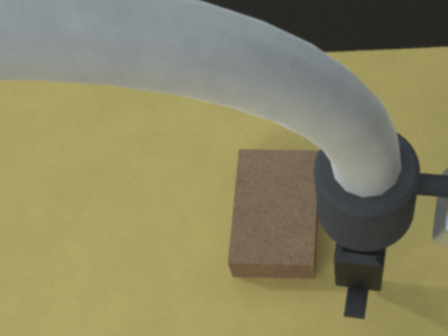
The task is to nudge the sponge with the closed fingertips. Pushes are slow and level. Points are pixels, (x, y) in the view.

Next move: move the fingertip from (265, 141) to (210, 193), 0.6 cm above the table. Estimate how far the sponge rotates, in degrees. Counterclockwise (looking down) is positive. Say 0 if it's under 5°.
32
